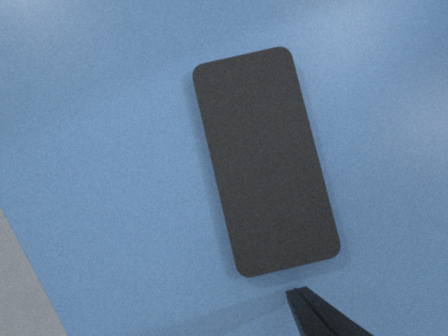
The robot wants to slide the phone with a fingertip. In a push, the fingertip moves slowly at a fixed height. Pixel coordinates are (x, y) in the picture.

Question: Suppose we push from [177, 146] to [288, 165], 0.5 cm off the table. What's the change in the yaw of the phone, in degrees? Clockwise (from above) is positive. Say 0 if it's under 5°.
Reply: 0
